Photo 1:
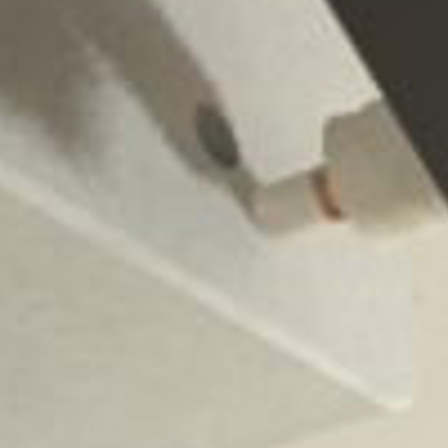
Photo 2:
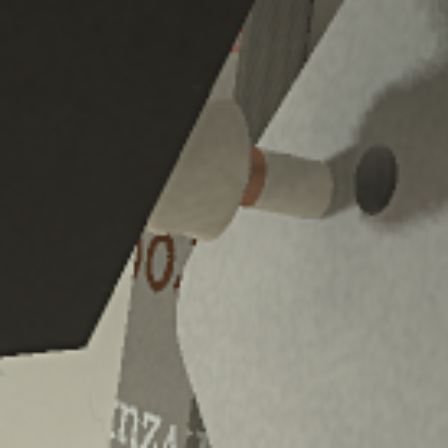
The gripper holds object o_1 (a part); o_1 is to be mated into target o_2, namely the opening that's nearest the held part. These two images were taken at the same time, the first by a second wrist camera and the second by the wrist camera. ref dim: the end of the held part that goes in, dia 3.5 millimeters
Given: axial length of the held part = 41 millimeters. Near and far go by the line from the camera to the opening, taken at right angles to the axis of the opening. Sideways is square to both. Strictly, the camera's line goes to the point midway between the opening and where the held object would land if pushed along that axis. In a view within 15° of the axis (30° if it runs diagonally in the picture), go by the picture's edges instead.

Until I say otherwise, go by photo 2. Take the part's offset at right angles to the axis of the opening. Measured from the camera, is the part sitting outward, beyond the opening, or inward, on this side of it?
Outward
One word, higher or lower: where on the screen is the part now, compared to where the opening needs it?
lower
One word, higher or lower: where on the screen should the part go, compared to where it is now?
higher
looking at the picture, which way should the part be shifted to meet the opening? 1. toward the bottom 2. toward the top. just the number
2
